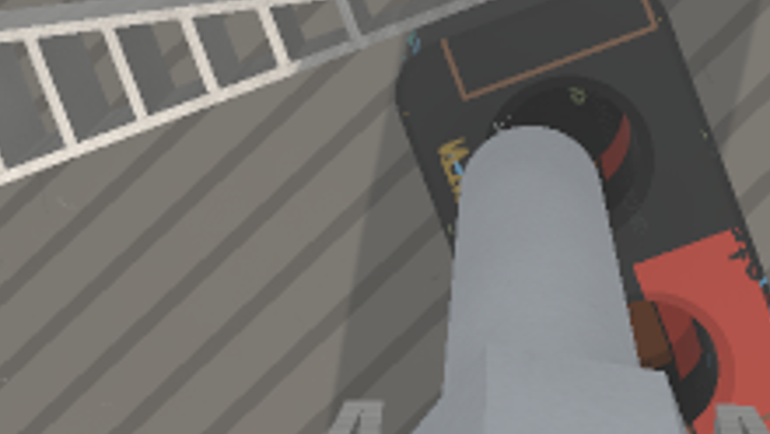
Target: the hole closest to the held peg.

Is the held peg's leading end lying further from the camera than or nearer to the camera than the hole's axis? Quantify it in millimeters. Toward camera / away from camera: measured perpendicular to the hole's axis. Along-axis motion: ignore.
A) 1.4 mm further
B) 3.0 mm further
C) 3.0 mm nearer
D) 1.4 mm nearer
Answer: B
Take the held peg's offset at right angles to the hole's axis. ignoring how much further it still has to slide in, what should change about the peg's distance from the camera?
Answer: make it closer
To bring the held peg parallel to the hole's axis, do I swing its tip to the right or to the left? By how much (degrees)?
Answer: 0.0 deg
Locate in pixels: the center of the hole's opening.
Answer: [568, 160]
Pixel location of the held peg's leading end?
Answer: [530, 196]
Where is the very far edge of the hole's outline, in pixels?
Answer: [575, 230]
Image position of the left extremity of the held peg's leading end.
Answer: [460, 203]
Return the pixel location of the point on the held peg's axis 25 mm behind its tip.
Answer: [535, 265]
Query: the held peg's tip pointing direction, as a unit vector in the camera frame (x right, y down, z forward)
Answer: [0.00, -0.05, 1.00]
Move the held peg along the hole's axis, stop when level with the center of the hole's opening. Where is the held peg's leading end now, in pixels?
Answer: [530, 189]
